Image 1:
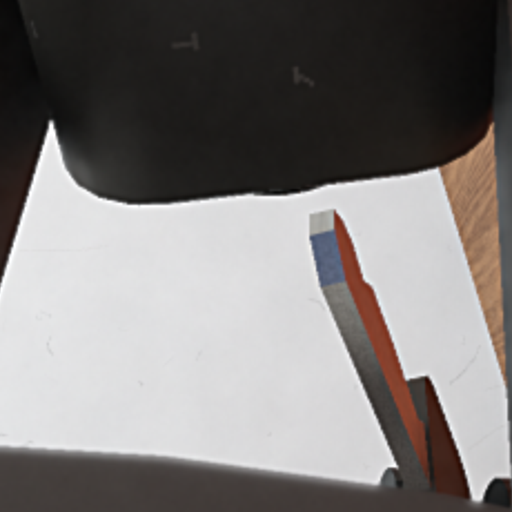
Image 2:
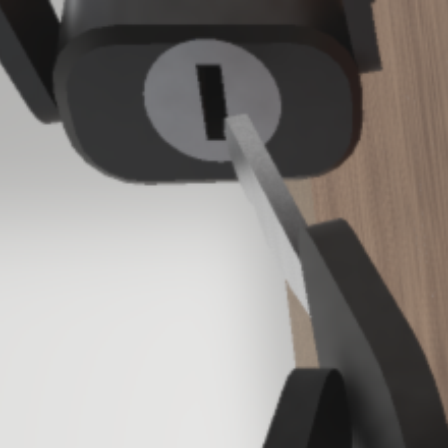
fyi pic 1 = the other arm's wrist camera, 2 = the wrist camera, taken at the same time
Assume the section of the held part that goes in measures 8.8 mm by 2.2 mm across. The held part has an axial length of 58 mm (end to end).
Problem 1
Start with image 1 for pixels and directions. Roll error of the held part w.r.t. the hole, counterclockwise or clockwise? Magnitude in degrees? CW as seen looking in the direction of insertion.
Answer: Counterclockwise, 4.3°
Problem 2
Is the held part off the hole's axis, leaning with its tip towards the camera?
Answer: No
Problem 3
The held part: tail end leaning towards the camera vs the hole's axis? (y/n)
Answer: Yes
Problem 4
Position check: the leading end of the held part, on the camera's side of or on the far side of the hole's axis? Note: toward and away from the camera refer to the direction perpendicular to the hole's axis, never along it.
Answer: Camera's side
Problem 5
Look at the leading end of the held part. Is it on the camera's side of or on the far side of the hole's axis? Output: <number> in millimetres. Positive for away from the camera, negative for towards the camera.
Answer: -1.0
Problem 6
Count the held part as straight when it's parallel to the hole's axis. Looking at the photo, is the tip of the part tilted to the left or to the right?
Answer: To the left.
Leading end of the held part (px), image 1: [321, 221]
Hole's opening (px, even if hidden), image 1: [282, 132]
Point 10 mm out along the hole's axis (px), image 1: [293, 223]
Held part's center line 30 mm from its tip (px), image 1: [411, 440]
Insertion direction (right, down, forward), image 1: [-0.04, -0.81, -0.59]
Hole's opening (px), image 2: [213, 103]
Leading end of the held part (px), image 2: [237, 140]
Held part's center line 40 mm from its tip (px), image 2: [358, 375]
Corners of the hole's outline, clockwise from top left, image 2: [195, 63], [220, 63], [230, 140], [206, 140]
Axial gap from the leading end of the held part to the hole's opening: 9.3 mm
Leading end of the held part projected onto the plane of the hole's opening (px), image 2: [234, 94]
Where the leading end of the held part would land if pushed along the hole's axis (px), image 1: [313, 136]
